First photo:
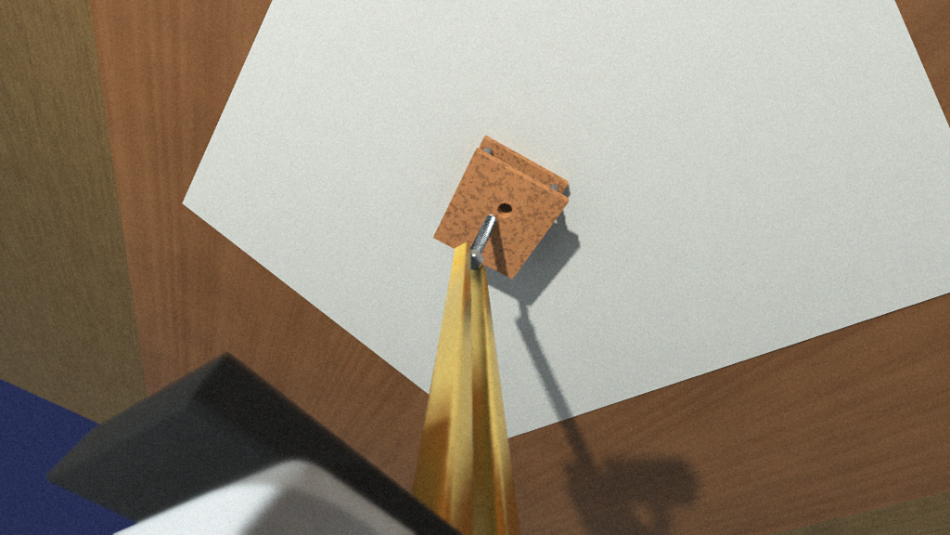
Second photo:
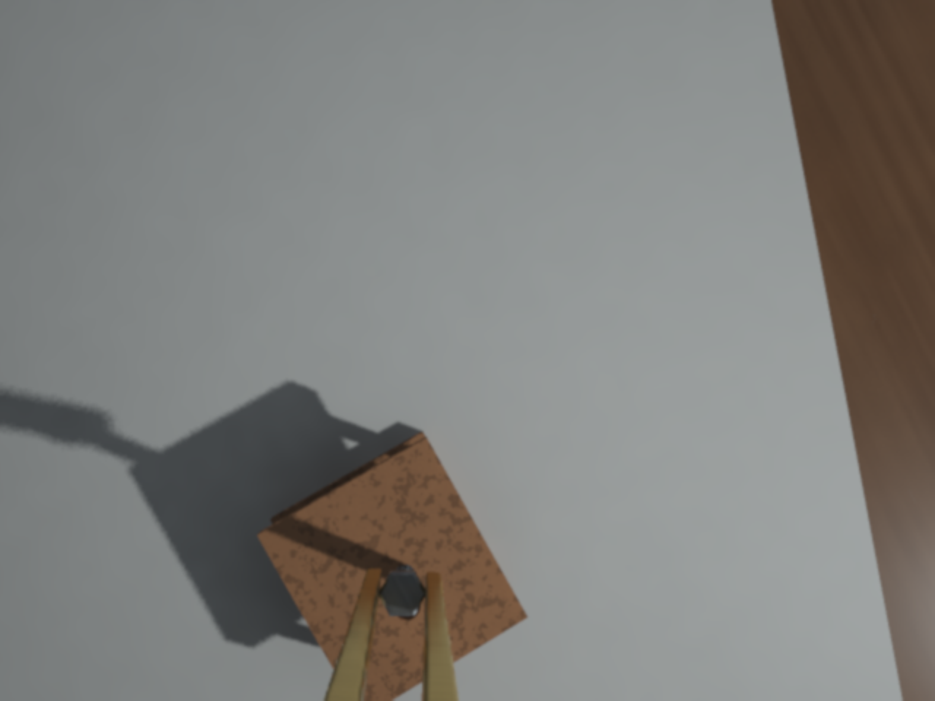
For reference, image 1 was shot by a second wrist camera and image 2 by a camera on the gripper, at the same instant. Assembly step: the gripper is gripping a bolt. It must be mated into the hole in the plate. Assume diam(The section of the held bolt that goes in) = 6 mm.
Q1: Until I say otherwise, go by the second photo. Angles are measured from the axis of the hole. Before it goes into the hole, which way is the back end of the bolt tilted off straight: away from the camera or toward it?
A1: The back end is tilted 8° toward the camera.
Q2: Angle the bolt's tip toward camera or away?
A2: toward
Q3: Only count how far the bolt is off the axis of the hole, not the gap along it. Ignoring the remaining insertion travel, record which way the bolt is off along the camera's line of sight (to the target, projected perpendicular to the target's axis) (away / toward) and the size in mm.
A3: Toward, 8.2 mm
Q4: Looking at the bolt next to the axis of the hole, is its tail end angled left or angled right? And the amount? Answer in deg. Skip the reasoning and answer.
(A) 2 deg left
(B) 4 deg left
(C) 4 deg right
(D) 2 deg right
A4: A
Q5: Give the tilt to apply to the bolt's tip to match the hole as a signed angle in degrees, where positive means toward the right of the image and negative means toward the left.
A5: -2°
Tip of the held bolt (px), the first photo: [491, 219]
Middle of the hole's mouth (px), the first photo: [504, 210]
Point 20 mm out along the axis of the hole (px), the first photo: [499, 229]
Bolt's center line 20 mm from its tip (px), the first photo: [480, 241]
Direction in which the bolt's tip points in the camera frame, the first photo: [0.30, -0.63, 0.72]
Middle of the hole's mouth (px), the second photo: [405, 605]
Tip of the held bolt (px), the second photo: [405, 575]
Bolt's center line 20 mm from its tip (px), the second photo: [403, 585]
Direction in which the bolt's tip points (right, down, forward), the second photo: [-0.06, 0.18, 0.98]
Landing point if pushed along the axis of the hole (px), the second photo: [404, 574]
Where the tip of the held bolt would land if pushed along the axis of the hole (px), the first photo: [491, 217]
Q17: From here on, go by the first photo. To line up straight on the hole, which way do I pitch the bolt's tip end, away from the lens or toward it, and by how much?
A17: Away from the lens, 8°
